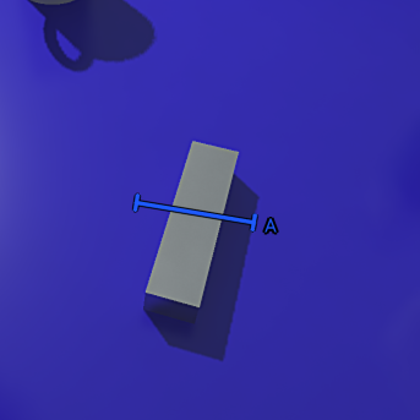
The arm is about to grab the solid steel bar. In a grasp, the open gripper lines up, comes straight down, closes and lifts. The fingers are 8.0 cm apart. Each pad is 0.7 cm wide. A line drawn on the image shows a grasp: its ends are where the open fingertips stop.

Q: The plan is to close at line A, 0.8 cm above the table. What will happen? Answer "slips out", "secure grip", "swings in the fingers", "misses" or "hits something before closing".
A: secure grip
